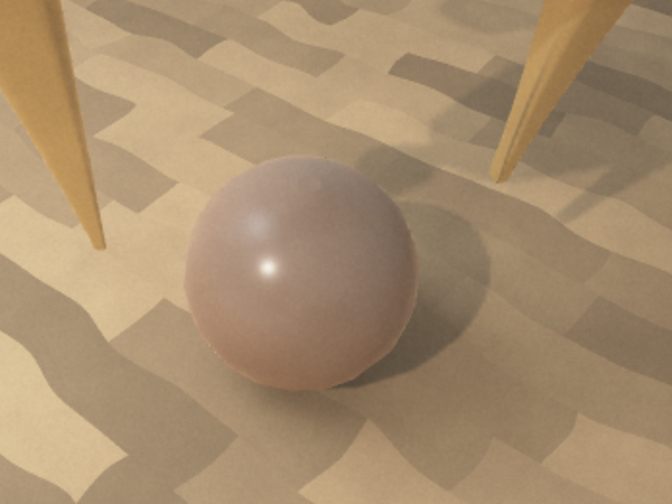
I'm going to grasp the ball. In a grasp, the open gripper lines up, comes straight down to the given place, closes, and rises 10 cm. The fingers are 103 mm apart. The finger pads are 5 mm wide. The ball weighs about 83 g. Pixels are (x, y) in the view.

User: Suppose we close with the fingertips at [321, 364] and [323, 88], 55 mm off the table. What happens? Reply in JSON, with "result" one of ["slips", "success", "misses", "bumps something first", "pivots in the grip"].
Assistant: {"result": "slips"}
